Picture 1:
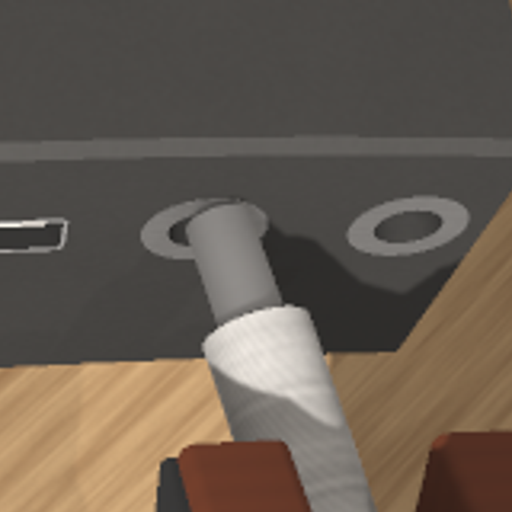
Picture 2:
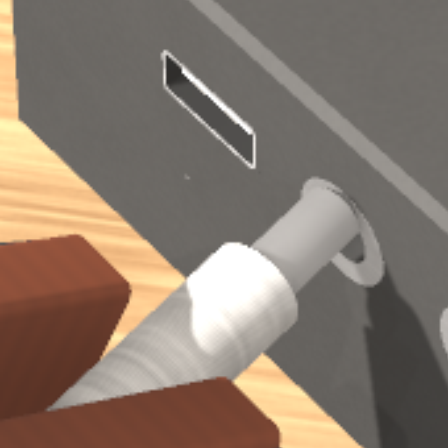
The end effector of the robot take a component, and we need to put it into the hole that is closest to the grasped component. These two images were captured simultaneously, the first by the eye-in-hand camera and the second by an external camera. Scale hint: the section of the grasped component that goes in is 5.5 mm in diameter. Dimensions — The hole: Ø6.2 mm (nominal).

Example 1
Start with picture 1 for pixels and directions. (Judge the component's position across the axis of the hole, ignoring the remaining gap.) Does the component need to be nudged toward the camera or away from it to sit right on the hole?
Away from it
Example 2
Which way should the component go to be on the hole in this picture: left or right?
left
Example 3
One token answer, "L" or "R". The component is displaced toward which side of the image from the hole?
R
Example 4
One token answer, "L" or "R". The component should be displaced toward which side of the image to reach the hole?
L
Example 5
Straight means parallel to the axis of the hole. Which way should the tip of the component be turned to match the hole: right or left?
Right
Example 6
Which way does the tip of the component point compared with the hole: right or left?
Left
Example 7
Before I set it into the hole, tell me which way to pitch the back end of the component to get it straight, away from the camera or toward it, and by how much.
Toward the camera by 3°
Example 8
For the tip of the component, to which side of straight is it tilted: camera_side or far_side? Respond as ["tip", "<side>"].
["tip", "camera_side"]
